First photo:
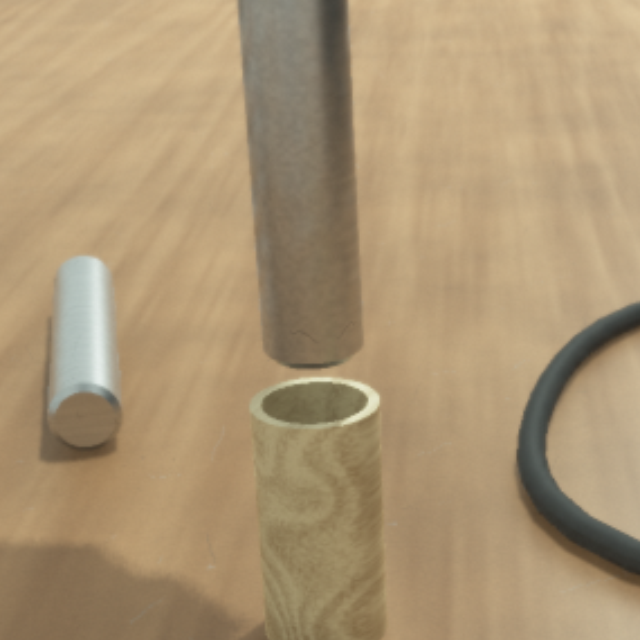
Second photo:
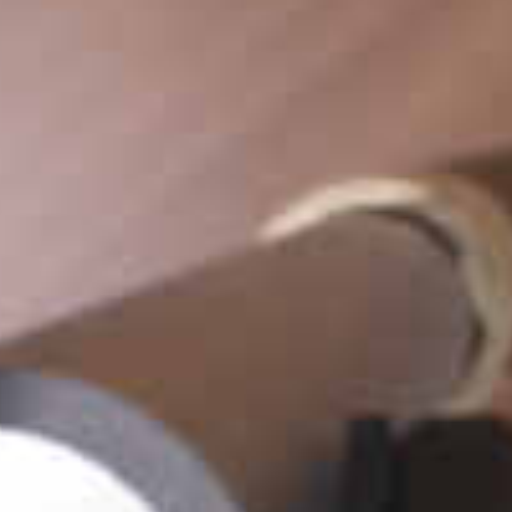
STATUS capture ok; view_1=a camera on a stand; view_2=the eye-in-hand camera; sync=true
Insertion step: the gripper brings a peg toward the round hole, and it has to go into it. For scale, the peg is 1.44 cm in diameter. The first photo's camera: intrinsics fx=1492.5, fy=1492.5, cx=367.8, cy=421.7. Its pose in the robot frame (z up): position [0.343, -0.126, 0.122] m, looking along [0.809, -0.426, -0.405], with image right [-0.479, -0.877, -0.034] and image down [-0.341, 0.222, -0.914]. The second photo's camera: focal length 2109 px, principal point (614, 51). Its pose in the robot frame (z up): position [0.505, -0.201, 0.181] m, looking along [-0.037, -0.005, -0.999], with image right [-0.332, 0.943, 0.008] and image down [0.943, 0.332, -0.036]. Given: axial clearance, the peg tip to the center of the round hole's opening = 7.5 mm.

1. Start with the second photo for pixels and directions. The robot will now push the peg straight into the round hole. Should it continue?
Yes. It's lined up and straight, so slide it straight in.
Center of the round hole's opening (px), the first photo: (314, 402)
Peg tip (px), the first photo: (313, 354)
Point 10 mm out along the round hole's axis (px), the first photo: (311, 337)
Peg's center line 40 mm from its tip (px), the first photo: (297, 70)
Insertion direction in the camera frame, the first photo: [0.03, 0.91, 0.41]
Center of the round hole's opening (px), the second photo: (373, 318)
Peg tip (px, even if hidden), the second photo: (360, 324)
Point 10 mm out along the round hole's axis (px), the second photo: (356, 333)
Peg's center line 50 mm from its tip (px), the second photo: (226, 444)
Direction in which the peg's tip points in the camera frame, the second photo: [-0.01, 0.03, 1.00]
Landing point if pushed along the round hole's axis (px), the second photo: (372, 313)
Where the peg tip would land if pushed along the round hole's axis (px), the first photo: (316, 402)
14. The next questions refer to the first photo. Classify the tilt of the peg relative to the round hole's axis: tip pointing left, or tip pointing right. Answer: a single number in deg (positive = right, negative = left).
0
